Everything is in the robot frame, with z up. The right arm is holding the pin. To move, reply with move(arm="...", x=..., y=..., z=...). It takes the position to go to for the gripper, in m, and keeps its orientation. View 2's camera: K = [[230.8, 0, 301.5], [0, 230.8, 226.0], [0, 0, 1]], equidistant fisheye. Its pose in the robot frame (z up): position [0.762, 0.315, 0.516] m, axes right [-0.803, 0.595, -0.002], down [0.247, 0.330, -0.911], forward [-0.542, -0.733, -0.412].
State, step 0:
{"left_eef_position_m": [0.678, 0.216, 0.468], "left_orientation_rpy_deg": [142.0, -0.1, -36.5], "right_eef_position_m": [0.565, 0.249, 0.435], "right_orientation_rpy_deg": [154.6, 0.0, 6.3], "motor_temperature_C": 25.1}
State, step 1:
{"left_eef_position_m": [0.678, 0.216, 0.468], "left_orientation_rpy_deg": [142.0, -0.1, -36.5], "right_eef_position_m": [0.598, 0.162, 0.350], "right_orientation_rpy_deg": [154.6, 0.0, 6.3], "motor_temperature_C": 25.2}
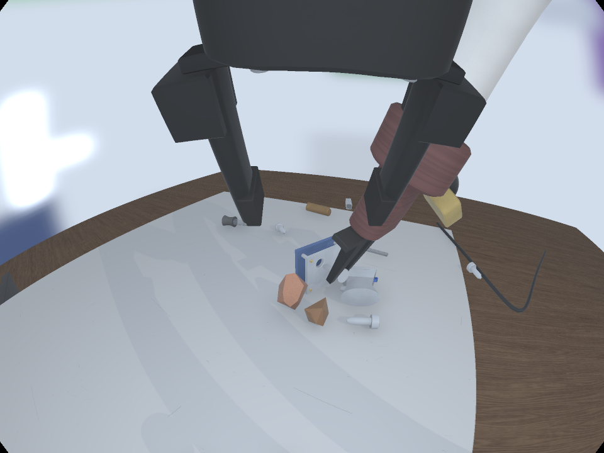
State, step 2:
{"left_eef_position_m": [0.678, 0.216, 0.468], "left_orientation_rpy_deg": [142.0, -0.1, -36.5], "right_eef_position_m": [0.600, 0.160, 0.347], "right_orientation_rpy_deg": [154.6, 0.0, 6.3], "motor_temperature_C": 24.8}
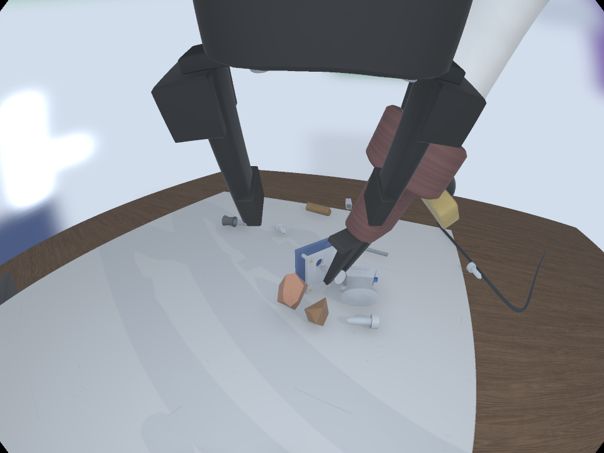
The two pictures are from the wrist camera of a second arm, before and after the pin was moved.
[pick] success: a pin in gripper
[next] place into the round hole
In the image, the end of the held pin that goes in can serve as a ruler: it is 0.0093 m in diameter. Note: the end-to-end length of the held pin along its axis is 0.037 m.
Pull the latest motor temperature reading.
24.8 C
